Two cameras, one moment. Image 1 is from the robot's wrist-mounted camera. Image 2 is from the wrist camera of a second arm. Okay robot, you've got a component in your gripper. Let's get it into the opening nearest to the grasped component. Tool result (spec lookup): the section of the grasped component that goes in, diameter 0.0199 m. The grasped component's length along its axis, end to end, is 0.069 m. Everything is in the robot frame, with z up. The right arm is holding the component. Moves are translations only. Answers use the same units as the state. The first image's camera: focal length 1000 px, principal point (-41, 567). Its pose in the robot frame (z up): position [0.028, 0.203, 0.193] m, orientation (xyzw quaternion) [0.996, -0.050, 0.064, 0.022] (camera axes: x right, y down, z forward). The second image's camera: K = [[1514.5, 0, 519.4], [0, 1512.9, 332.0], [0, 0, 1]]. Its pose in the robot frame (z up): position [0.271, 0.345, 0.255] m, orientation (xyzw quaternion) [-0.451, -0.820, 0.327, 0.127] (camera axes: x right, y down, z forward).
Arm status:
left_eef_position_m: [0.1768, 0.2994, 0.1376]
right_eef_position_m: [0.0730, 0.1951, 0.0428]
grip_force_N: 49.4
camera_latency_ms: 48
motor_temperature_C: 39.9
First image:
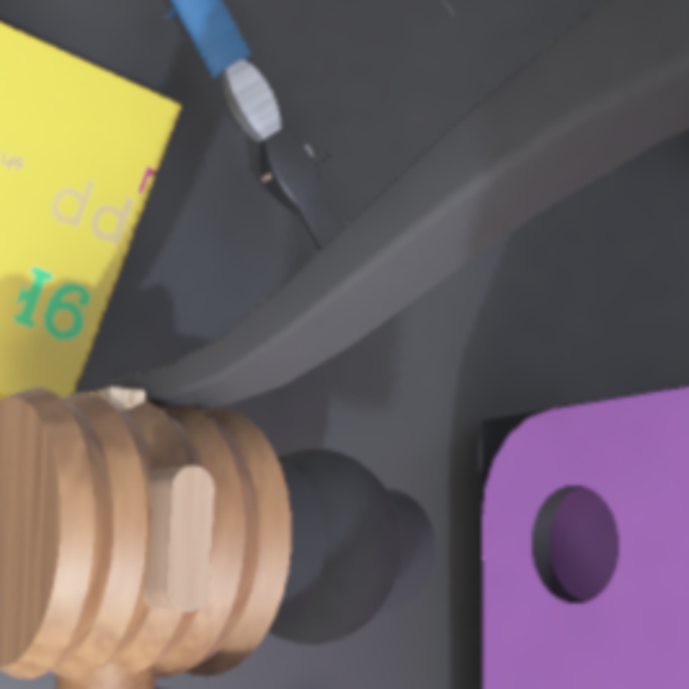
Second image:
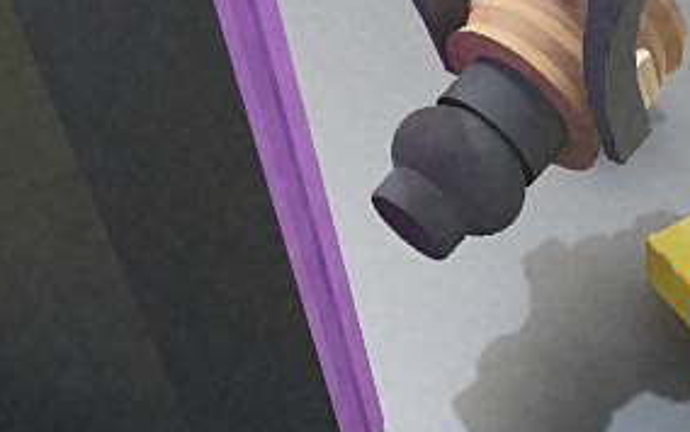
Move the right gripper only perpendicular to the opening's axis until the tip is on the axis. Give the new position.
[0.0730, 0.1950, 0.0401]
